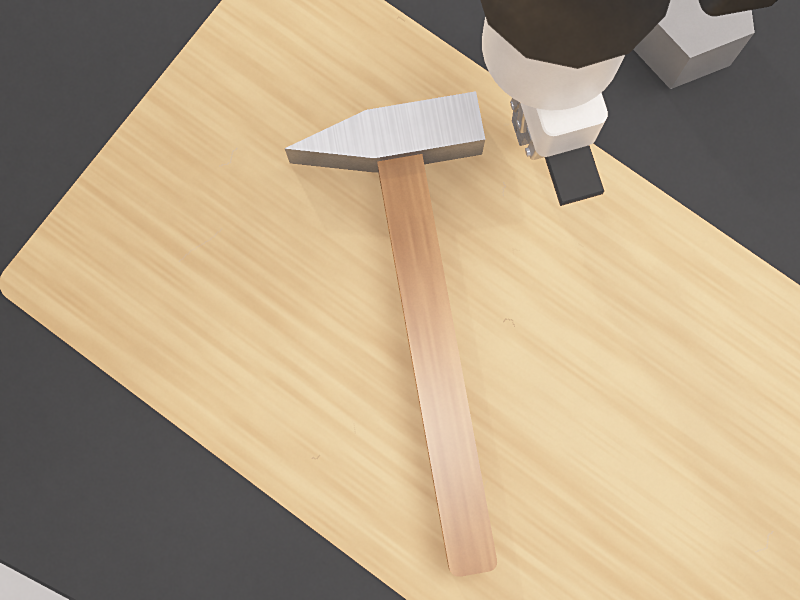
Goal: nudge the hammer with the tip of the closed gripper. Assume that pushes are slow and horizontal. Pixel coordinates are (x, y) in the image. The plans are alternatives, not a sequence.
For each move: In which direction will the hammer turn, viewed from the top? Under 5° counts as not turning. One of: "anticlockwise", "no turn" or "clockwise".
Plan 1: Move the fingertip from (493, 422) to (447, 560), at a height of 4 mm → clockwise
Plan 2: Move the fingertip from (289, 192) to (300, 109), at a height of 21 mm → clockwise
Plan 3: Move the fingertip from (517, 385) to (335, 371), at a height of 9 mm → clockwise
